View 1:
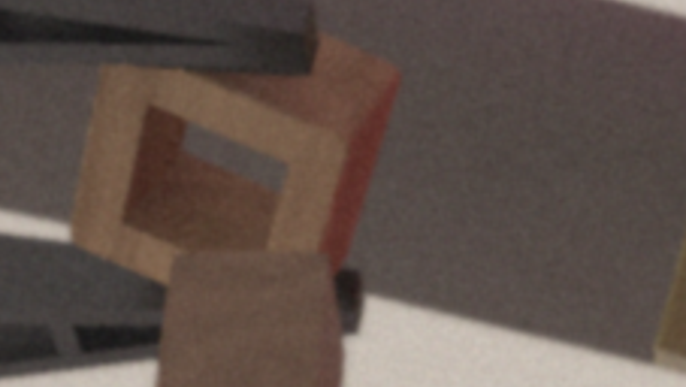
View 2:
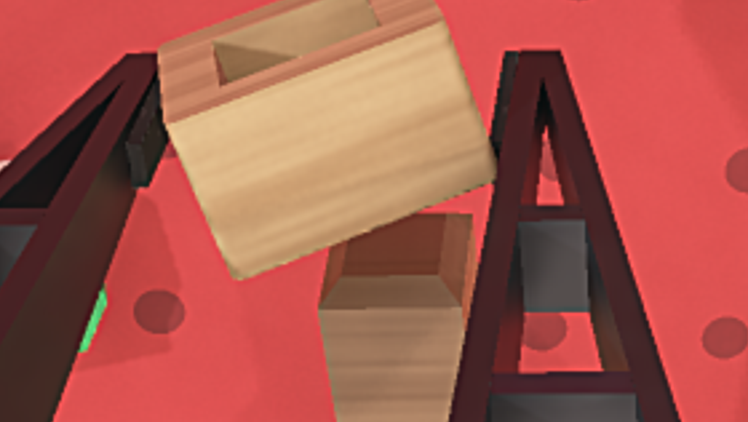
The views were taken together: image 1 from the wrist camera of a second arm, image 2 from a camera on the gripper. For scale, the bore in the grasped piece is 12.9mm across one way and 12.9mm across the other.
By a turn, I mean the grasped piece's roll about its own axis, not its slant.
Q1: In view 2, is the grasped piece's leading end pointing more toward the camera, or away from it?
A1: Away

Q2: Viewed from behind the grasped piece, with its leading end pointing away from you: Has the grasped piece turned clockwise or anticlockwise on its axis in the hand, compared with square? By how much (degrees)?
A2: Anticlockwise, 16.5°

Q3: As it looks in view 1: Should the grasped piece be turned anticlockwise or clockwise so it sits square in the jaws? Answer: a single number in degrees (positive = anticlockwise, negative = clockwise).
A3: 16.5

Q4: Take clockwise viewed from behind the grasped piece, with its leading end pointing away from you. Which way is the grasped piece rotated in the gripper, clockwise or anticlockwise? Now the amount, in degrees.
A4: Anticlockwise, 16.5°
